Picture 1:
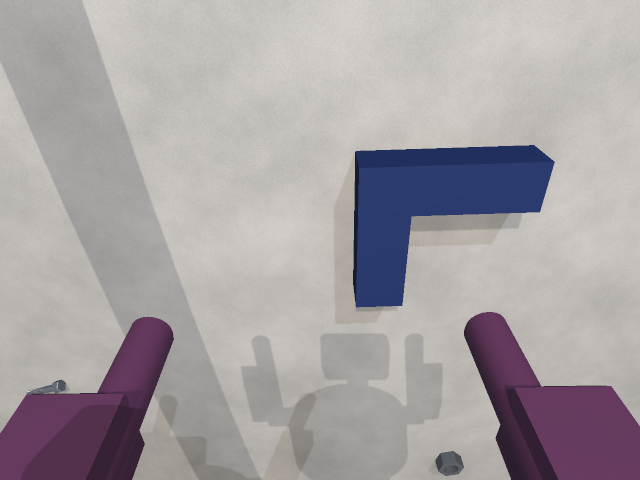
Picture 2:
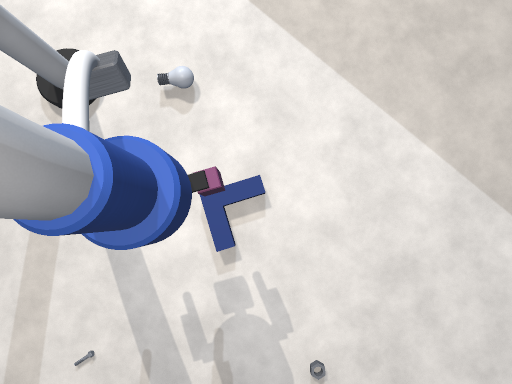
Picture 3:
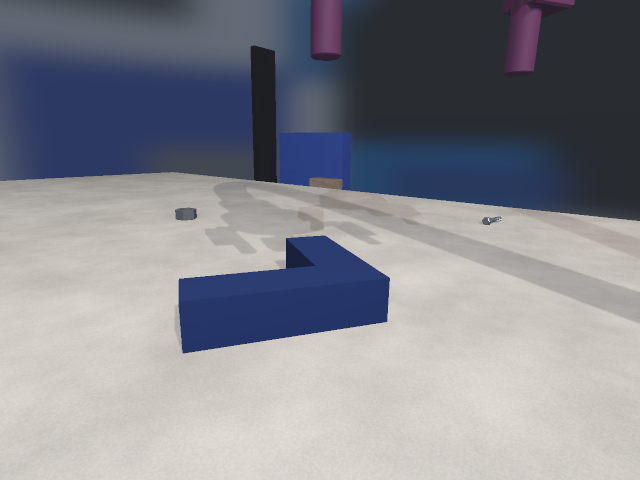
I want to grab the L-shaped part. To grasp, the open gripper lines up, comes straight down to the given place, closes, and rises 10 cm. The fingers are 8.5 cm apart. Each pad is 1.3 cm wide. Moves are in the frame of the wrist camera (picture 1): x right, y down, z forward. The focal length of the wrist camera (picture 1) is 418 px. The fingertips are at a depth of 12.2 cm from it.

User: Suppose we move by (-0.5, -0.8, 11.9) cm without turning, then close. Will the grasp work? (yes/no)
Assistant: no

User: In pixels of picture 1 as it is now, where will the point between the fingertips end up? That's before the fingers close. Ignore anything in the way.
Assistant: (311, 271)
